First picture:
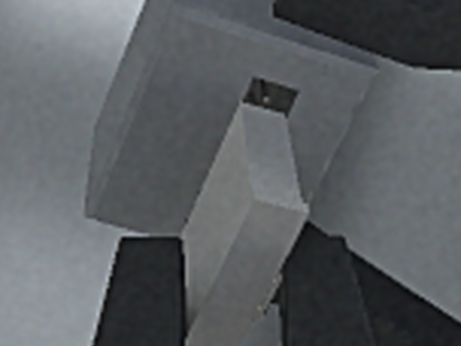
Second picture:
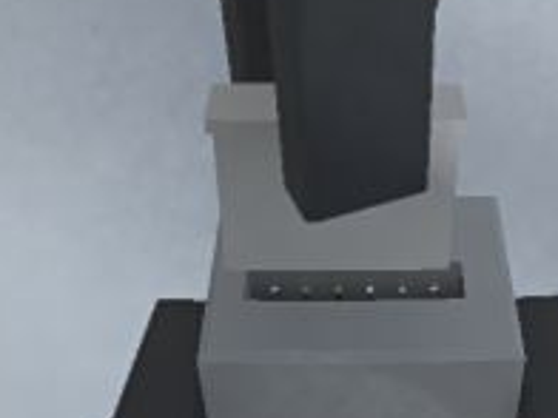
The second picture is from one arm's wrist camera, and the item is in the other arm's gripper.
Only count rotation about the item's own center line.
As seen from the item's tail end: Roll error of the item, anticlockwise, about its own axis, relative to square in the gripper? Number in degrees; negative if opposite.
-21

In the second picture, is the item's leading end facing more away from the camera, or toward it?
Away
